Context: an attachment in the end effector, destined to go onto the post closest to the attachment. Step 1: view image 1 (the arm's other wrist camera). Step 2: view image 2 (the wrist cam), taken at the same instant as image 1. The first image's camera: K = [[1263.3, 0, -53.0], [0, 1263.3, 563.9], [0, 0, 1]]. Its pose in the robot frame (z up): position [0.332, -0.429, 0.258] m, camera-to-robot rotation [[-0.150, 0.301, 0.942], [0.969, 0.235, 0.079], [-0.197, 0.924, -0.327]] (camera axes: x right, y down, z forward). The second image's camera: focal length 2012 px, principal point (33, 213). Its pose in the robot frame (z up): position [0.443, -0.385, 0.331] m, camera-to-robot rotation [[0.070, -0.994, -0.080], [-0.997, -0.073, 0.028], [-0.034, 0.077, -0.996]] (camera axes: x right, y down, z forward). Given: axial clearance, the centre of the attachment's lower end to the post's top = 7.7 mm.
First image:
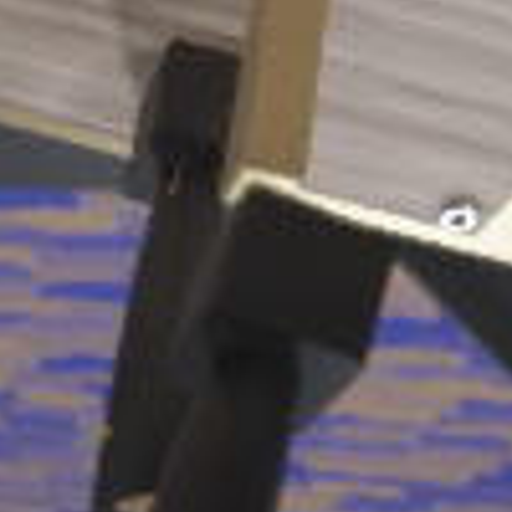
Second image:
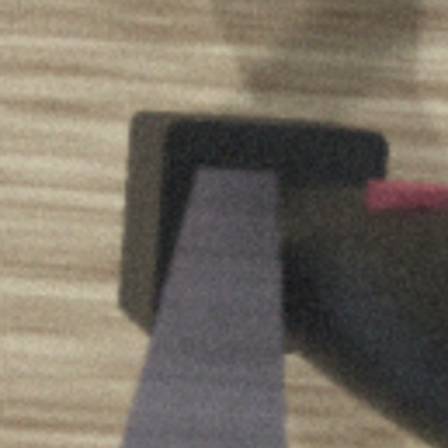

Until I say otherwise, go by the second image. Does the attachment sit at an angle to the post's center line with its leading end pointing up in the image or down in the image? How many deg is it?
Up, 1.2°
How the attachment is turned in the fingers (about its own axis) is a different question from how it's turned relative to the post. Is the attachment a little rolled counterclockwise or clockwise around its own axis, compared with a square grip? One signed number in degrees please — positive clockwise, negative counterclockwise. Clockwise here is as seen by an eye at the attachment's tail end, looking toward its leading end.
+0.4
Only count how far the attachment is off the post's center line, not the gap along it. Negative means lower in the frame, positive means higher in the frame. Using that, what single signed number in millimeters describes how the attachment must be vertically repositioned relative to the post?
+2.3 mm
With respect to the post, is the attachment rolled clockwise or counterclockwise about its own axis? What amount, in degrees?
Counterclockwise, 0.6°
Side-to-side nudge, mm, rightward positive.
3.4 mm
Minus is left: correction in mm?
3.4 mm
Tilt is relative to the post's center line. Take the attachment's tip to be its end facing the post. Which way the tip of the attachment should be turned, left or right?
It should be turned to the right.
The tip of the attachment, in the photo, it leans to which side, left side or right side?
left
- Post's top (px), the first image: (261, 191)
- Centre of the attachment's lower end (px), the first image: (295, 251)
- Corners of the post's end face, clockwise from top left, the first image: (245, 167), (299, 182), (277, 214), (225, 200)
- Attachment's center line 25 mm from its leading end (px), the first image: (226, 473)
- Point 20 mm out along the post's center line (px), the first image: (237, 366)
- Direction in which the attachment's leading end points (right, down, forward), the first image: [0.34, -0.88, 0.34]
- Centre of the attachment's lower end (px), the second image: (224, 217)
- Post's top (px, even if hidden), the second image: (264, 180)
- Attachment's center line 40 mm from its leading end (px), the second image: (382, 292)
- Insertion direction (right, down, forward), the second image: [0.03, -0.08, 1.00]
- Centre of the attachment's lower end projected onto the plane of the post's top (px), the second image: (218, 209)
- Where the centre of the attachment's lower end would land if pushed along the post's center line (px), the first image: (303, 185)
